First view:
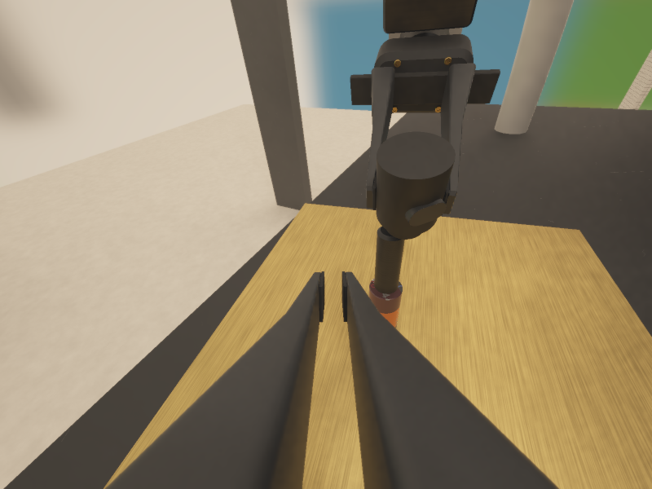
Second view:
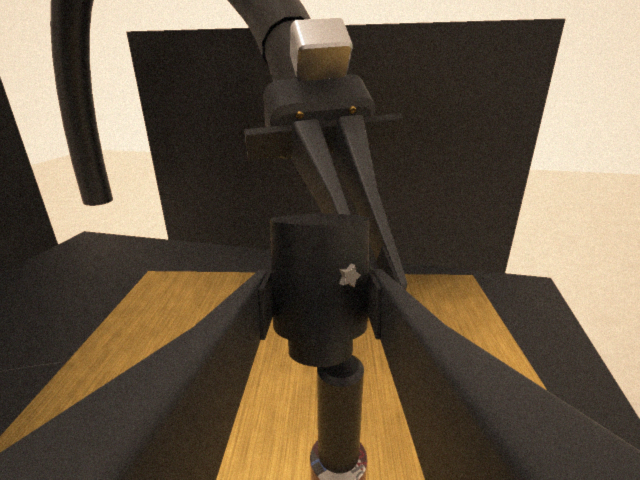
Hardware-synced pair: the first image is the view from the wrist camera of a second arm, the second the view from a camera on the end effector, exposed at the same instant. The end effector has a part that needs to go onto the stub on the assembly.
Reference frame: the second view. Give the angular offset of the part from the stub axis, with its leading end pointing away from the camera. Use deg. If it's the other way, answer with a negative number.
-16

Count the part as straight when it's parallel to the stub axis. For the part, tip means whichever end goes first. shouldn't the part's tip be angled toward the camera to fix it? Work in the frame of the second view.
no
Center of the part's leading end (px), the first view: (404, 224)
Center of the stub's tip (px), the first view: (391, 229)
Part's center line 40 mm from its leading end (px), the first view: (412, 168)
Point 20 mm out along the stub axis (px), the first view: (394, 200)
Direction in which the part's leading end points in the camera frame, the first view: [0.13, 0.56, 0.82]
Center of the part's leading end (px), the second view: (320, 351)
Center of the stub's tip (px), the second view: (340, 364)
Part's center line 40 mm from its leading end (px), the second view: (319, 242)
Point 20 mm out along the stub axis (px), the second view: (341, 319)
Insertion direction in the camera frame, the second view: [0.01, 0.90, 0.43]
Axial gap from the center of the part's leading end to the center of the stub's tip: 5.6 mm
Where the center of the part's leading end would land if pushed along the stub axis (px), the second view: (320, 363)
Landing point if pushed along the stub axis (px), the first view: (403, 231)
